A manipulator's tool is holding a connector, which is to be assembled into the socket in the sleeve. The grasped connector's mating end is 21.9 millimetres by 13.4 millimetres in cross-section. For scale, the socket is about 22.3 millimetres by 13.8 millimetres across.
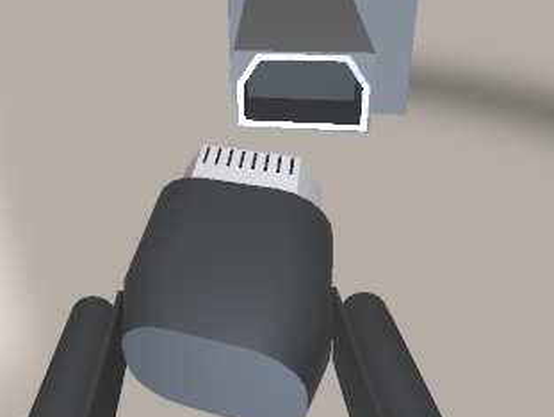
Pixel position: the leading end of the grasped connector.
(251, 180)
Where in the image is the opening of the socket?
(301, 92)
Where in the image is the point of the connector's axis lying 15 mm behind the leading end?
(234, 265)
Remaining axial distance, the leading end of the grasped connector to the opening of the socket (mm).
18.3 mm
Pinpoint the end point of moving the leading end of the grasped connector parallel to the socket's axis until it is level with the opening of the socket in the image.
(257, 117)
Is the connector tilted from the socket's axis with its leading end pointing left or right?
Right
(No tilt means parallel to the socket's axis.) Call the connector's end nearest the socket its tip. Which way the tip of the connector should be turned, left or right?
It should be turned to the left.
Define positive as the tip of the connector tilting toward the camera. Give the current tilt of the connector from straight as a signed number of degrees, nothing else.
6
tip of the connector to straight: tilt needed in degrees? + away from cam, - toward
+6°
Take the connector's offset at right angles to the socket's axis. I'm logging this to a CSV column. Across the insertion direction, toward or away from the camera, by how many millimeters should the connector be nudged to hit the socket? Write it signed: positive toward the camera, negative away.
6.1
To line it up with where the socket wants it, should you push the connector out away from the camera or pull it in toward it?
Pull in
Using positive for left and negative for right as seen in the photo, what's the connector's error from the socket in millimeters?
+8.5 mm
